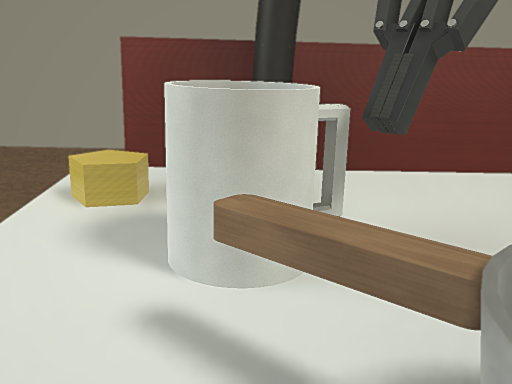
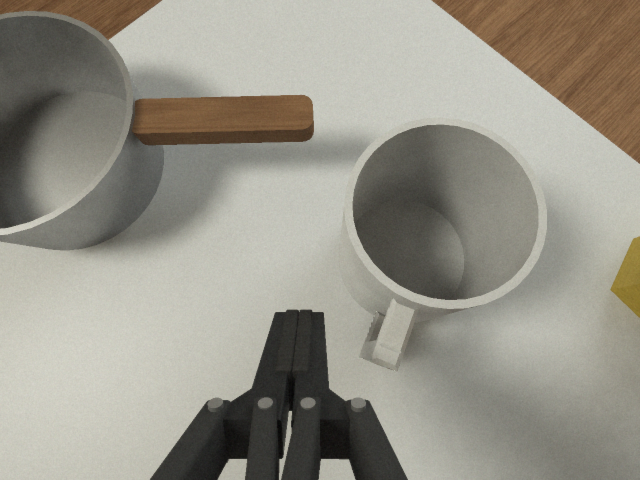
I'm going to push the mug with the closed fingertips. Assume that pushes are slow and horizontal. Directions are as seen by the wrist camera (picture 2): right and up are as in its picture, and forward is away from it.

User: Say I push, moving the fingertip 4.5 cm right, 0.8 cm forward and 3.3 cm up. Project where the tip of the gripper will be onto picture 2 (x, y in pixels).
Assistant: [398, 252]

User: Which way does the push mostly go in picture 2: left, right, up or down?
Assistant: right

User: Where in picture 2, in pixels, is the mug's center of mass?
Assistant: [412, 251]

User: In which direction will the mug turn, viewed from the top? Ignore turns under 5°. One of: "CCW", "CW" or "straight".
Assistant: straight
